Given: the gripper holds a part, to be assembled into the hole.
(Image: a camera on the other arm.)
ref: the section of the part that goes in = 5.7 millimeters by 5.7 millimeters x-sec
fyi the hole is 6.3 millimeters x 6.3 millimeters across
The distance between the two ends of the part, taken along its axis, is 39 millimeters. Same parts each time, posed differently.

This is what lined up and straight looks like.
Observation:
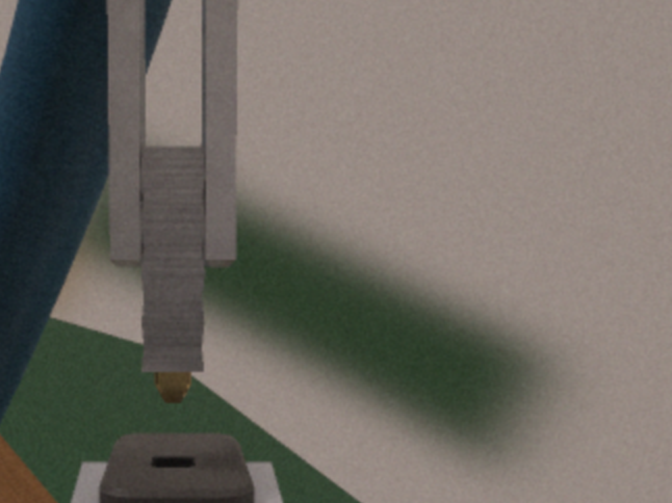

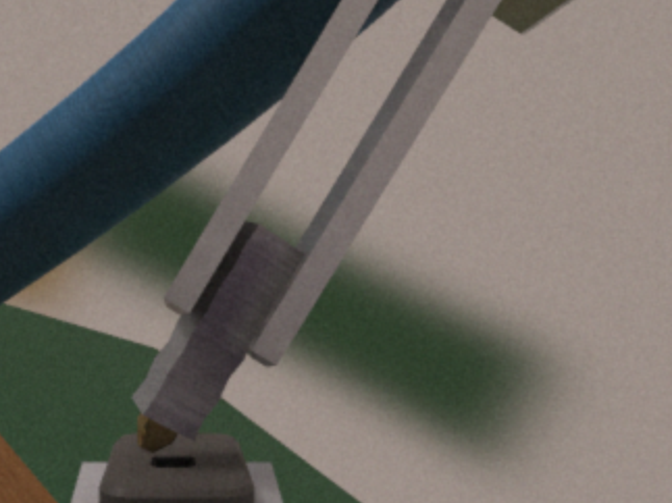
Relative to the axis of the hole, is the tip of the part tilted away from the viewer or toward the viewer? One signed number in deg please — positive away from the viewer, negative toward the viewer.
-0.6
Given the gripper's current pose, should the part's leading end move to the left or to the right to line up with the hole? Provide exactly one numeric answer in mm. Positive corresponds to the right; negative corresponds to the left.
5
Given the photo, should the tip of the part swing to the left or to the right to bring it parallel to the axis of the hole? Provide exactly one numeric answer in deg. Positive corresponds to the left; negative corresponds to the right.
-31.0
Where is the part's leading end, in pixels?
[144, 447]
